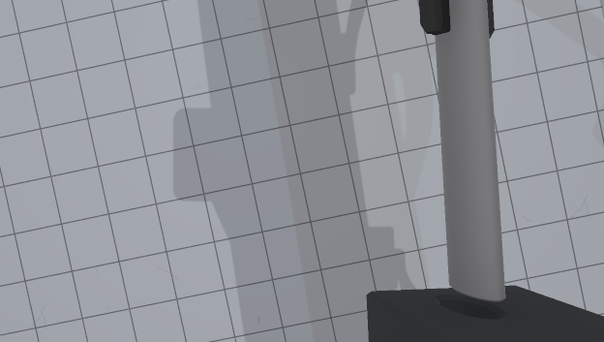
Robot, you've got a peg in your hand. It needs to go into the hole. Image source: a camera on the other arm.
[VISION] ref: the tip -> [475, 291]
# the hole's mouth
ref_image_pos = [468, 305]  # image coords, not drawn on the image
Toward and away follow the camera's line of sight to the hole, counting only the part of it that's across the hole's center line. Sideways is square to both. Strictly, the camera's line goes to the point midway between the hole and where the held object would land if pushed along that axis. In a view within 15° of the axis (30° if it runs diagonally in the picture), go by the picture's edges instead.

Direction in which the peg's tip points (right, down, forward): [0.03, 1.00, -0.07]
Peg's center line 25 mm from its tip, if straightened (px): [469, 179]
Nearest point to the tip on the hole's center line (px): [467, 288]

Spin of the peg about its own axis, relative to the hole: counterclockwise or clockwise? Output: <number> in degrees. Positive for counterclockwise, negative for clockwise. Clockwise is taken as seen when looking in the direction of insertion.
-2.5
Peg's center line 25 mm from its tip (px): [469, 179]
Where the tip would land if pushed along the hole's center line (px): [476, 309]

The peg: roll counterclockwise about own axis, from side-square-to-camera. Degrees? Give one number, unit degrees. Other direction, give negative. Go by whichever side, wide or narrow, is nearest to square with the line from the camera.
22.8

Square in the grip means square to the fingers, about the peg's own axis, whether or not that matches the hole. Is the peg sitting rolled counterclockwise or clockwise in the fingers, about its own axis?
Clockwise

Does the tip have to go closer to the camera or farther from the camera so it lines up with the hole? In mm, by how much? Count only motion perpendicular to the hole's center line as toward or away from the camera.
3.3 mm farther

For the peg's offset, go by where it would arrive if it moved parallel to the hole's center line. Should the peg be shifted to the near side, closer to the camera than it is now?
No
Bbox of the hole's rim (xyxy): [439, 295, 501, 317]
